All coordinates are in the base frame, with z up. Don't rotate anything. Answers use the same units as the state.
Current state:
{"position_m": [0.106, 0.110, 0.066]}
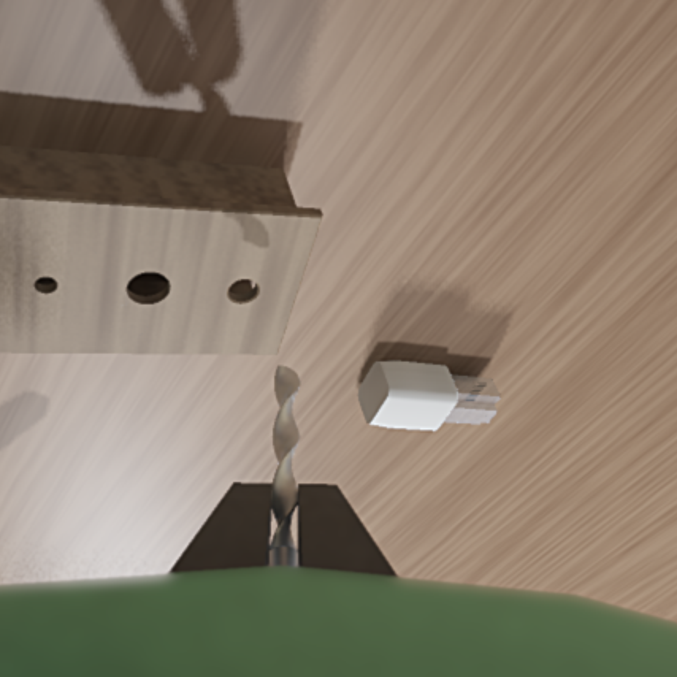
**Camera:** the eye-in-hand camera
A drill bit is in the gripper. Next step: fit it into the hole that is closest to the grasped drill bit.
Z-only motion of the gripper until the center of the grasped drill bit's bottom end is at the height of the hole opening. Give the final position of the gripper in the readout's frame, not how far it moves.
[0.106, 0.110, 0.044]
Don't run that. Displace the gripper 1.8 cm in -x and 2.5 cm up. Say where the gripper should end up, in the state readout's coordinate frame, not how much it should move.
[0.088, 0.110, 0.091]
